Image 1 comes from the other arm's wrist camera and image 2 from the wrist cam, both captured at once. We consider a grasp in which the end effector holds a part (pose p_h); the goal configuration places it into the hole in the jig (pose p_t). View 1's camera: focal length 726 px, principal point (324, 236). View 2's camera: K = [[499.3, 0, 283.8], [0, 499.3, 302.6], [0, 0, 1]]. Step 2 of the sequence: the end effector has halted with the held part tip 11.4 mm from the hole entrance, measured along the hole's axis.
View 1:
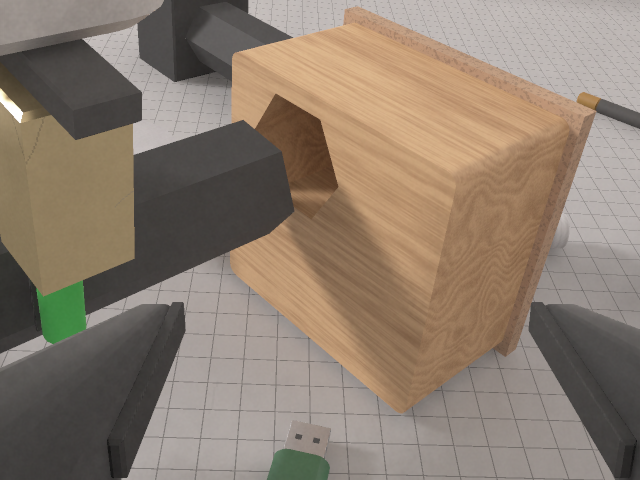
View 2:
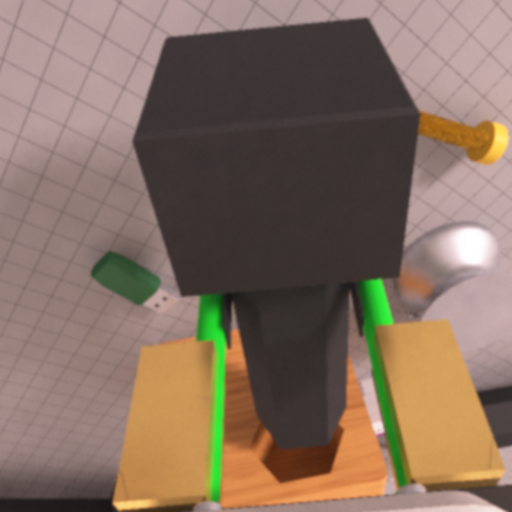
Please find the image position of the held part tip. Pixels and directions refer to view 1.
(256, 178)

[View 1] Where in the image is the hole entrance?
(293, 157)

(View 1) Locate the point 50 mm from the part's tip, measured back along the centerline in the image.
(104, 236)

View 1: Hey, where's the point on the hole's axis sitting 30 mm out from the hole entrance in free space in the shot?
(211, 188)

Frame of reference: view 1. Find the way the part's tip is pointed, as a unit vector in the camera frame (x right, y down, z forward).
[0.74, -0.35, 0.58]

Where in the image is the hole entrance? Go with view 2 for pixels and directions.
(296, 438)

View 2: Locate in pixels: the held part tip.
(301, 411)

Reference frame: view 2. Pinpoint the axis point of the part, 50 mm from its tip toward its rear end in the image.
(293, 329)

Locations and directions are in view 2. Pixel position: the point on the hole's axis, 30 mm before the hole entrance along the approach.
(292, 397)

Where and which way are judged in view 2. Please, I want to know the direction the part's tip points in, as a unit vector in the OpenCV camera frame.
[0.07, 0.69, 0.72]

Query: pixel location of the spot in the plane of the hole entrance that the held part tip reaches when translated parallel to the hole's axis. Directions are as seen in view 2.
(302, 426)

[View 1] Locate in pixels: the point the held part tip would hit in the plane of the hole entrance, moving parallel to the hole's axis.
(285, 166)

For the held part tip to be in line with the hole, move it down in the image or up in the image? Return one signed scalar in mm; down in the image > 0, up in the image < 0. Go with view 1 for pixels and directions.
-1.8

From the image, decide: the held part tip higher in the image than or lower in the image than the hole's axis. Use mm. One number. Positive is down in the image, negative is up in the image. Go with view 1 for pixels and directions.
1.8

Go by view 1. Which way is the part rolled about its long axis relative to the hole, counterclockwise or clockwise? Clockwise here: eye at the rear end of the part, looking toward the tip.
clockwise

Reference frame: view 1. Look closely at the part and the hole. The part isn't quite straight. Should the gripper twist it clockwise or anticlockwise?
anticlockwise

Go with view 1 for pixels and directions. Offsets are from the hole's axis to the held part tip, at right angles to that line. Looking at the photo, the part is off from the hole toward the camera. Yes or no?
No

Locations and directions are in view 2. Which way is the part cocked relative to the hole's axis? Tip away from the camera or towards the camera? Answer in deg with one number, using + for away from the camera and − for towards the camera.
0.0

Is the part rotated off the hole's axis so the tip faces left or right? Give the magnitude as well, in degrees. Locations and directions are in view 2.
0.0 deg
